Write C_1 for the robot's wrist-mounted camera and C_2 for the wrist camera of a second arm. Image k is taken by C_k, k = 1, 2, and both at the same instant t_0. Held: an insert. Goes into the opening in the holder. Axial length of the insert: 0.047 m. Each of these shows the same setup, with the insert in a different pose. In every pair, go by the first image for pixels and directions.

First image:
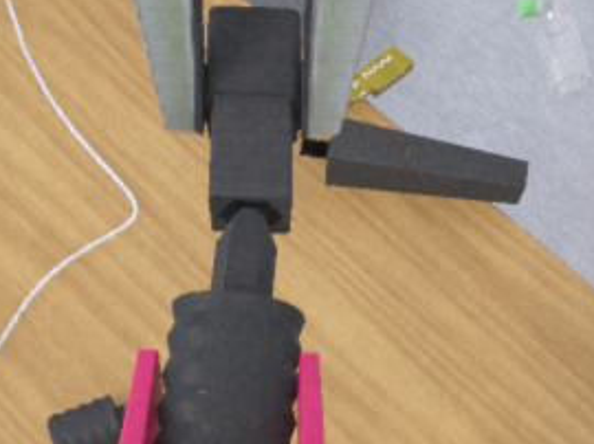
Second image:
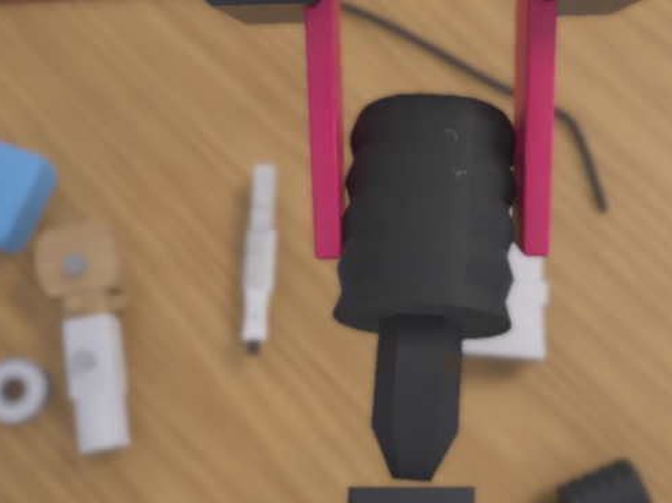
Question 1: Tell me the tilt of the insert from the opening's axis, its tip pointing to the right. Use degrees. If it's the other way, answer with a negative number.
5
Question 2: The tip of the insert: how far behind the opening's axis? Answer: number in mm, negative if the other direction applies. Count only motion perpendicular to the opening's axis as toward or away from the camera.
-1.9
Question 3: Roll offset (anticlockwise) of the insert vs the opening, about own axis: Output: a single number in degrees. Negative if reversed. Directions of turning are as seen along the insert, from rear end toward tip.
0
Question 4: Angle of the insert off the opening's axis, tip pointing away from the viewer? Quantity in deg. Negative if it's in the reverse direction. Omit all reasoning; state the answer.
0
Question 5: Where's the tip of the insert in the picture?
(250, 214)
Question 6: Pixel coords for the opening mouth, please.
(250, 215)
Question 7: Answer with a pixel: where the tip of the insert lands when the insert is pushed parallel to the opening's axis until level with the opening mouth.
(250, 210)

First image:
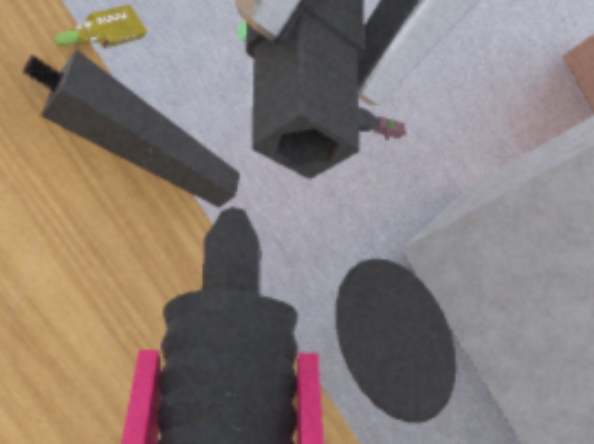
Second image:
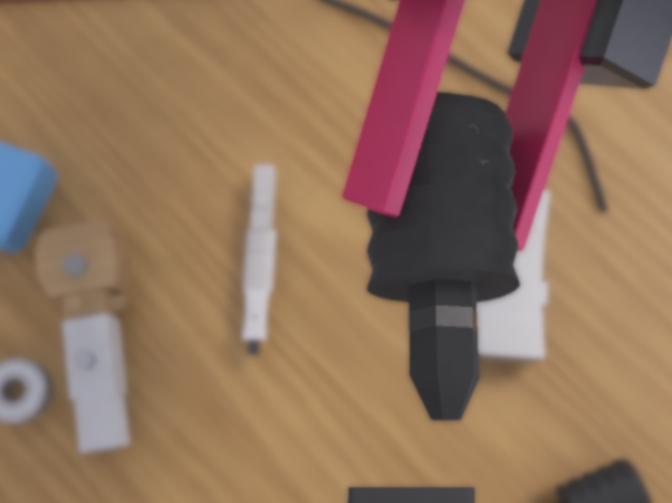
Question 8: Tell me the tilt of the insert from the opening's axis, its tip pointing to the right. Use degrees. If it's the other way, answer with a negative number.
0
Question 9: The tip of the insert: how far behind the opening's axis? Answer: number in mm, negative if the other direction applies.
6.6
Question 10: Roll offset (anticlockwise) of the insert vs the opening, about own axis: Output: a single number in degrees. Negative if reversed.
16
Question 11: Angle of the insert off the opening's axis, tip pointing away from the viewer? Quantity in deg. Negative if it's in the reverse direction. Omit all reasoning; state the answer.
0
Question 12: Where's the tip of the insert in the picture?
(234, 213)
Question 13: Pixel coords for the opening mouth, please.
(305, 149)
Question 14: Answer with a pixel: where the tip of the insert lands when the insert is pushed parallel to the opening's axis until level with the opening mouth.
(235, 168)
